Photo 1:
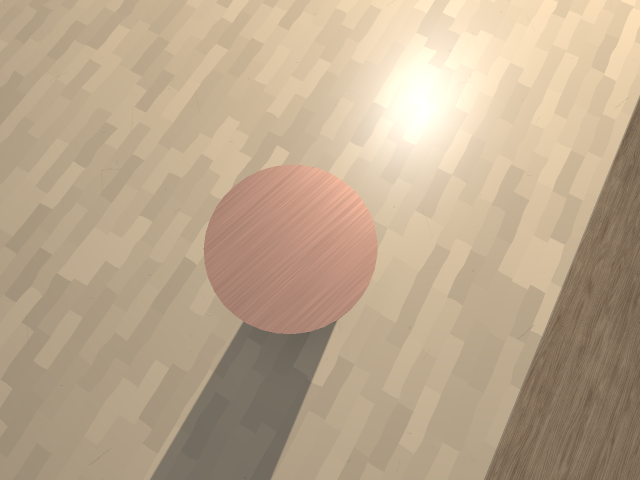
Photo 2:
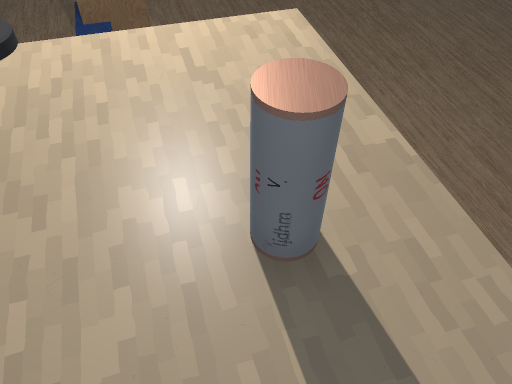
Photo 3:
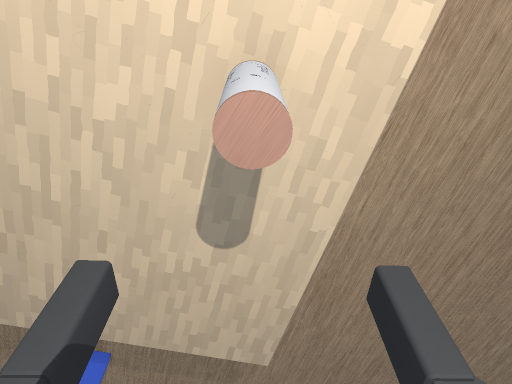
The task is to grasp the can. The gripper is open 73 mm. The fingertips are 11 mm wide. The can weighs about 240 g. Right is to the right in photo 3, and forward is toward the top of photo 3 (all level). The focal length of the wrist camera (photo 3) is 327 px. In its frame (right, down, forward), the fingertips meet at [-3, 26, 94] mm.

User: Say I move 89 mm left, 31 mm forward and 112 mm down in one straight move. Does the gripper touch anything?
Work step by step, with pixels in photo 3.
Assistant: Path of the gripper's tip: [244, 280] to [81, 86]
Height above the table: 271 mm to 159 mm
Nothing is in the way.
Answer: No.
